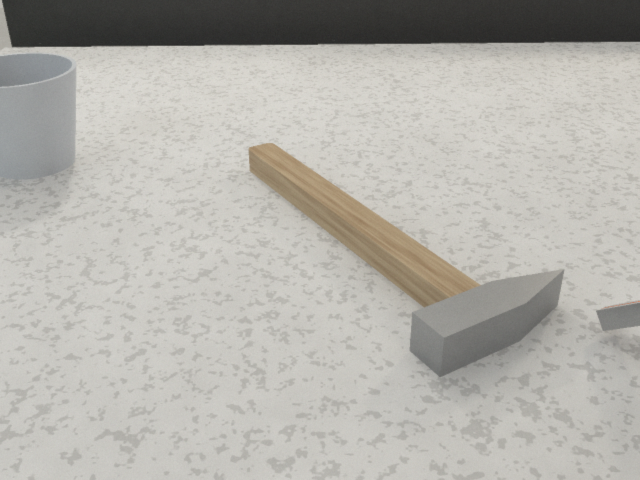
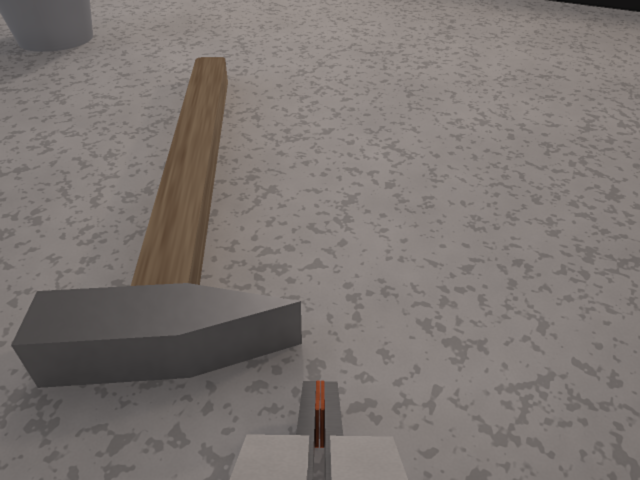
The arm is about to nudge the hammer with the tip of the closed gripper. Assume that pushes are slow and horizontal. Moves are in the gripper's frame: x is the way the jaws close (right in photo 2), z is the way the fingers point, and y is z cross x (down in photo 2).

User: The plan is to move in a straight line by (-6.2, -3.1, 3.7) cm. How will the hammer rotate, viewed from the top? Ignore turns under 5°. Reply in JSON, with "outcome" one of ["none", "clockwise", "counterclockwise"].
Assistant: {"outcome": "counterclockwise"}
